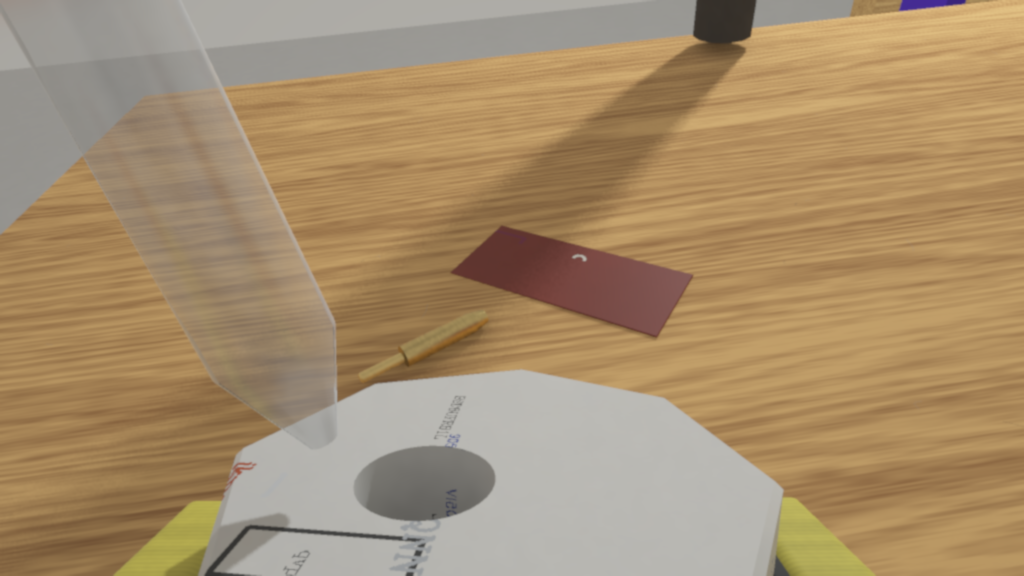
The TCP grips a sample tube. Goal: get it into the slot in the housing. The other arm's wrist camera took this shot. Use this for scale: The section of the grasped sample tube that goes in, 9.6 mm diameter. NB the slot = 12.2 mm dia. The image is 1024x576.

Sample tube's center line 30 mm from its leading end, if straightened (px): (295, 46)
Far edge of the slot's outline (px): (419, 446)
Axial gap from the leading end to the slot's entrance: 5.0 mm

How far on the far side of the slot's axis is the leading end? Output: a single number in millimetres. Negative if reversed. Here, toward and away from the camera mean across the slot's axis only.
-0.6
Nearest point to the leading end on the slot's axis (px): (424, 426)
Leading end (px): (323, 439)

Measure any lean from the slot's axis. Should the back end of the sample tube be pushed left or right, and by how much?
Right, 20°

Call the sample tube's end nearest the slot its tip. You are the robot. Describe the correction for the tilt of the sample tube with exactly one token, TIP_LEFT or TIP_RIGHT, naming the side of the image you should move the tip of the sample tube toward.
TIP_LEFT
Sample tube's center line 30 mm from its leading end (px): (127, 67)
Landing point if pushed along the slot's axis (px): (327, 494)

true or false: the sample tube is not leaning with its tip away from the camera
false
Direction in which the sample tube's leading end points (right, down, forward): [0.32, 0.89, 0.33]

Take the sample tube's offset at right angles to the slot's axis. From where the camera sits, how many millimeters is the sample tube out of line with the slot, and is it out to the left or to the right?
8.2 mm, to the left

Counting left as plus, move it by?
-8.2 mm
